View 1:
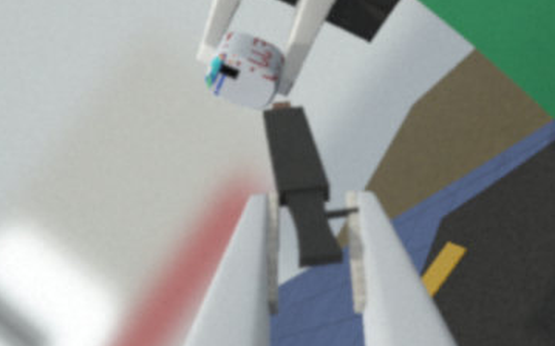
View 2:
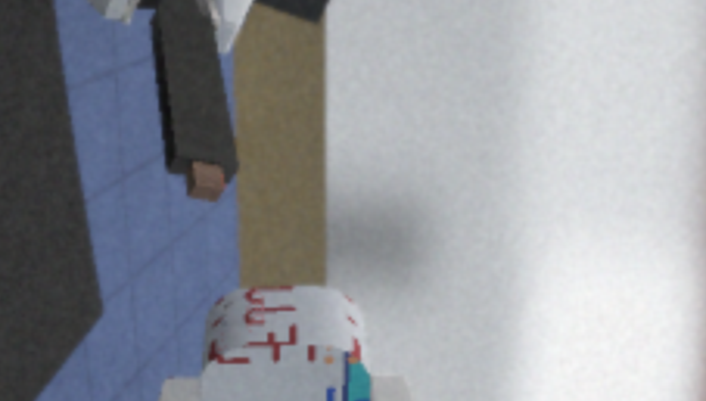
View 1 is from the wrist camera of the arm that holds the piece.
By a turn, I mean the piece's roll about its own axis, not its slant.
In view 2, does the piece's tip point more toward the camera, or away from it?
Toward
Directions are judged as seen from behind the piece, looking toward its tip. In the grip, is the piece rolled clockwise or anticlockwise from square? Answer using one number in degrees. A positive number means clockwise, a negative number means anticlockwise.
-1
